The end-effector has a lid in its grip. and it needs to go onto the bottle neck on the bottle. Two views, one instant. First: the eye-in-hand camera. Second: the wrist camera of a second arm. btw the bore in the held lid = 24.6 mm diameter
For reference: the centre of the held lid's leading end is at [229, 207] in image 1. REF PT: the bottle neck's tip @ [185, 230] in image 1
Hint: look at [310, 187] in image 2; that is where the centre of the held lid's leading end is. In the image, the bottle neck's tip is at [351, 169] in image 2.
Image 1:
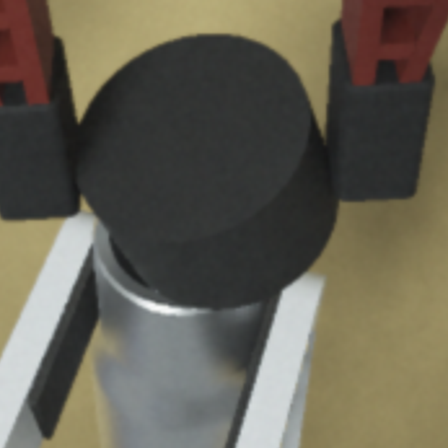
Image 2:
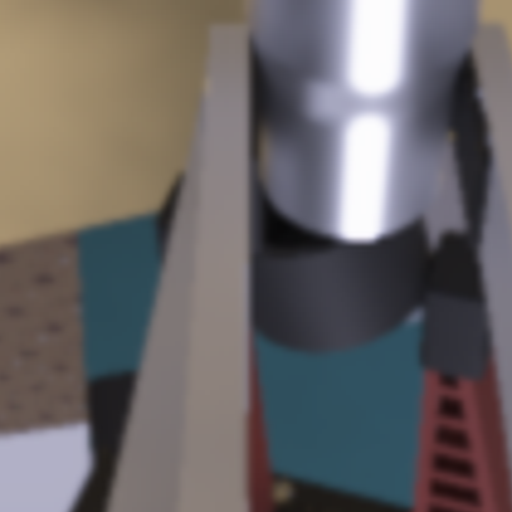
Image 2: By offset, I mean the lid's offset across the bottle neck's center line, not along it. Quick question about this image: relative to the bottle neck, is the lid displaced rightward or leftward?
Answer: It's displaced leftward.
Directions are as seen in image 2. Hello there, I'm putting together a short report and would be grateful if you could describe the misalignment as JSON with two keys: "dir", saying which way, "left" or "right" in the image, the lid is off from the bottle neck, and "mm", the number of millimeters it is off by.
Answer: {"dir": "left", "mm": 5.3}
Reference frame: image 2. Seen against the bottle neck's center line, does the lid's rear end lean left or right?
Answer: Right
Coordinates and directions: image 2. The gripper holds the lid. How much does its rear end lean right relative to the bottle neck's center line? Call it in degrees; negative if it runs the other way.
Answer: 15.4
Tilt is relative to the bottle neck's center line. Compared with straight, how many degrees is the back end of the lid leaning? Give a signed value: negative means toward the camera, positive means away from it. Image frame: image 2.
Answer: -9.7°
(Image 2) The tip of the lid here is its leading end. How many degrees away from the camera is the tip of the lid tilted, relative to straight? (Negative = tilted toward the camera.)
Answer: 9.7°
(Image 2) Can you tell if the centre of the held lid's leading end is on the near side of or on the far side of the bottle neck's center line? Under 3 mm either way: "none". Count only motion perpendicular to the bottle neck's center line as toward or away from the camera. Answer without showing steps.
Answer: none
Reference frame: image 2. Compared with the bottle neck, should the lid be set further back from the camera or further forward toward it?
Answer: Further forward
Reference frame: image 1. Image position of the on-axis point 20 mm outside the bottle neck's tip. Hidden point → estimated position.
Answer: [186, 129]
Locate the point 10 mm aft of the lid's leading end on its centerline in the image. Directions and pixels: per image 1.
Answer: [207, 166]
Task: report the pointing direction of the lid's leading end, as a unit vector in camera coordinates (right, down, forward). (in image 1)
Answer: [0.28, 0.56, 0.78]
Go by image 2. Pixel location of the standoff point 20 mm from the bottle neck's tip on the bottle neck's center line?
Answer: [344, 266]
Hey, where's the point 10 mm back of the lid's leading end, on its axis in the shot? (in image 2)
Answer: [327, 242]
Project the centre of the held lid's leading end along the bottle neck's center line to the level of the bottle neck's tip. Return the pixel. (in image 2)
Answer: [311, 161]
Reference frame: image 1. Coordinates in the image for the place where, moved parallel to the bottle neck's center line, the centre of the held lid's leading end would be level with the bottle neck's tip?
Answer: [228, 231]
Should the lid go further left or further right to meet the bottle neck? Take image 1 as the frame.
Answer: left
